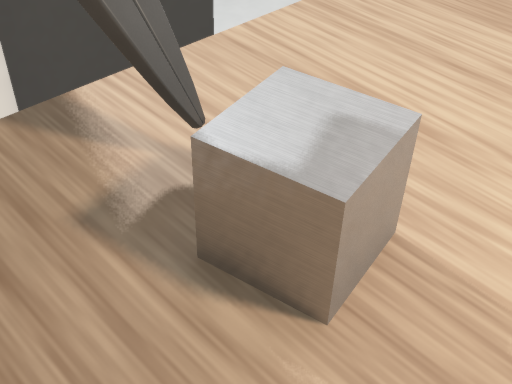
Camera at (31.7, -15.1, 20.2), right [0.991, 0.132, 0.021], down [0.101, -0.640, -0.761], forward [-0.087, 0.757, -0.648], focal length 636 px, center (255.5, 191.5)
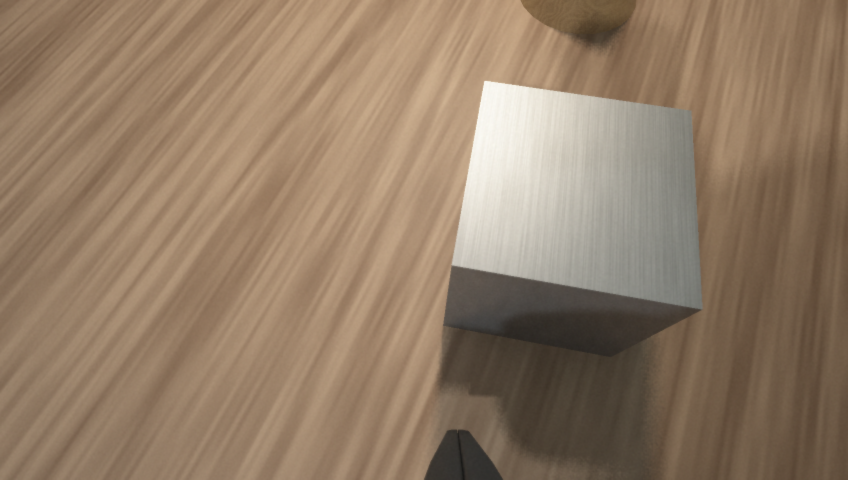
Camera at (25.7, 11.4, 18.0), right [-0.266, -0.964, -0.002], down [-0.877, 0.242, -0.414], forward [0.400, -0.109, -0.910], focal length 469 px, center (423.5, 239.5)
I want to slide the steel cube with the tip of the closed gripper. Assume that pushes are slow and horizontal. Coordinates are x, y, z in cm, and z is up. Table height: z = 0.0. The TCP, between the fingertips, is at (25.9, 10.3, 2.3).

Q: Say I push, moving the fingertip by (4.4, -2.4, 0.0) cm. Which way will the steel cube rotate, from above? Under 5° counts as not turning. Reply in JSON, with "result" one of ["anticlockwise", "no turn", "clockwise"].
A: {"result": "clockwise"}

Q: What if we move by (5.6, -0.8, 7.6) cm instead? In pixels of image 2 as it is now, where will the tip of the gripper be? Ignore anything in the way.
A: (437, 132)

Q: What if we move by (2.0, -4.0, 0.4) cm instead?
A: (557, 336)

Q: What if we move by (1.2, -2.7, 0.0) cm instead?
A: (524, 372)
